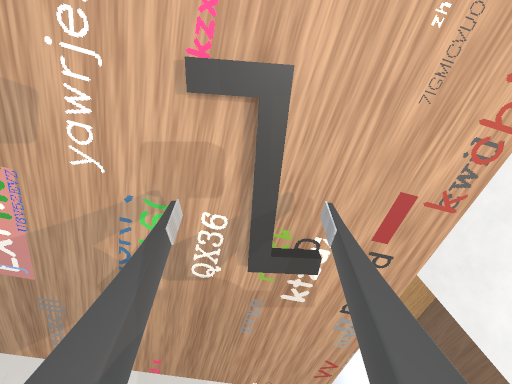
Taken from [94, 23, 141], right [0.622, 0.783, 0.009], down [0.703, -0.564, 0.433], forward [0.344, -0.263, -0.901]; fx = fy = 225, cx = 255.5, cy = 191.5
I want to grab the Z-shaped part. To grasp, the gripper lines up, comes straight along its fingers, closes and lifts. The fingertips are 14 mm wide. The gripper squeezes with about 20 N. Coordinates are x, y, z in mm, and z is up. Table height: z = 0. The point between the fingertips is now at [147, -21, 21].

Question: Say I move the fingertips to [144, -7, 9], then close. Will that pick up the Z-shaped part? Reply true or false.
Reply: true

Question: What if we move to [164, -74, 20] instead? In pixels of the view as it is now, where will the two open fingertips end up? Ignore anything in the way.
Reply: [146, 264] and [269, 265]

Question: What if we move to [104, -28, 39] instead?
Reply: [92, 172] and [274, 174]

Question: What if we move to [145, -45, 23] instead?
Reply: [149, 227] and [288, 228]

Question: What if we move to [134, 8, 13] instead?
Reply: [201, 159] and [348, 161]
